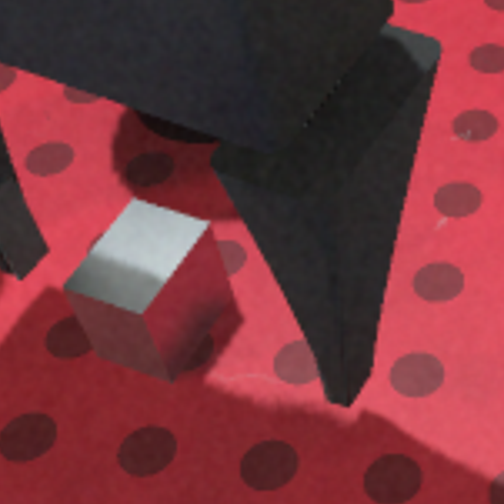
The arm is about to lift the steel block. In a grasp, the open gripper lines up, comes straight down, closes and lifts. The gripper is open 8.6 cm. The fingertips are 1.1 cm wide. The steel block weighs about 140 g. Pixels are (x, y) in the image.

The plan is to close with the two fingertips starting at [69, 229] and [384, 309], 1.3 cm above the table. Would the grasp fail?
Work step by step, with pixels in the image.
Way in: clear.
The fingers overlap it by 1.6 cm from their tips.
Width at the pads: 2.2 cm
Once gripped, the pads press on it about 5° from head-on.
Weight: about 140 g
Center of mass: [153, 291], 1.3 cm horizontally from the middle of where it's gripped
The pads can hold that.
Answer: No
